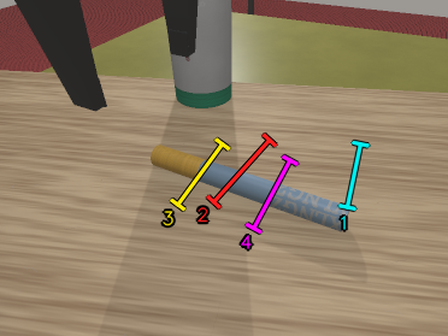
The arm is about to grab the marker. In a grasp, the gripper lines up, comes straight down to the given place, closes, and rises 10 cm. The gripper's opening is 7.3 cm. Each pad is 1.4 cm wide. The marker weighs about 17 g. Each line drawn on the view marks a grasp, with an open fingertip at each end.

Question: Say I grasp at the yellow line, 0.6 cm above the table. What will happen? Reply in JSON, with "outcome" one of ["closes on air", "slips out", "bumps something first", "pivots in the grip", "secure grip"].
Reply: {"outcome": "secure grip"}
